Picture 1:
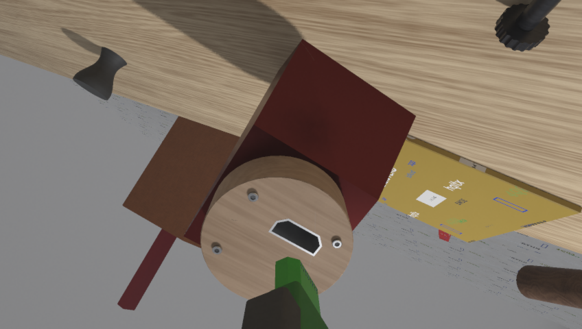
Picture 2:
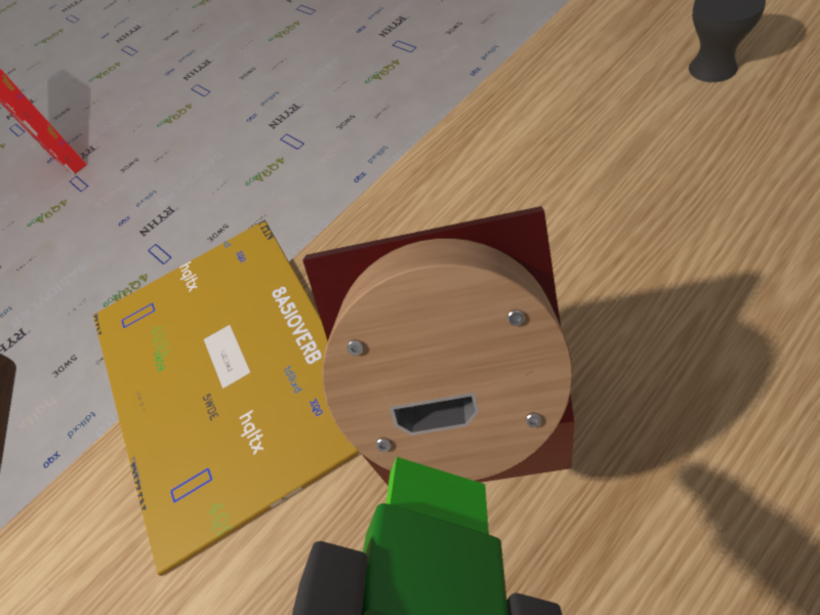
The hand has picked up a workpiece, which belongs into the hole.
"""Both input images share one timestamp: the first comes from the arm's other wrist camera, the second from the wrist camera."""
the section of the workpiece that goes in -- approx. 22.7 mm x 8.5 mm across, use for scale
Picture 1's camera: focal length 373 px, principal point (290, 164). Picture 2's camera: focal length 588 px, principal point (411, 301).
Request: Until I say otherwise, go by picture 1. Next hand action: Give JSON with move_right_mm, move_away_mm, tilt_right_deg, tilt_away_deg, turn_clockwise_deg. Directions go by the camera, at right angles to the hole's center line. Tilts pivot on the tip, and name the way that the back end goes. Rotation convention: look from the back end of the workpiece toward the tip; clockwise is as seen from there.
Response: {"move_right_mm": 0.0, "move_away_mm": 0.1, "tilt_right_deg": -1, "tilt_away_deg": -1, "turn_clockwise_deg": -31}
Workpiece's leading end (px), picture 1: (298, 278)
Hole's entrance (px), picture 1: (297, 235)
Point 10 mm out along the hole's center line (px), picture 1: (298, 248)
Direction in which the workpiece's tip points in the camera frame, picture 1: [-0.02, -0.40, 0.92]
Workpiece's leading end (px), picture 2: (435, 482)
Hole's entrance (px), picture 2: (435, 415)
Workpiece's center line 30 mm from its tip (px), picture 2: (431, 584)
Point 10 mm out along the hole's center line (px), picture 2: (435, 435)
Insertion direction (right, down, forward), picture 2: [0.04, -0.38, 0.92]
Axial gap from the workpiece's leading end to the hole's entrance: 2.93 cm
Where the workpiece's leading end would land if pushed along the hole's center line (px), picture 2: (435, 415)
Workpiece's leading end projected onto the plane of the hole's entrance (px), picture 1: (297, 235)
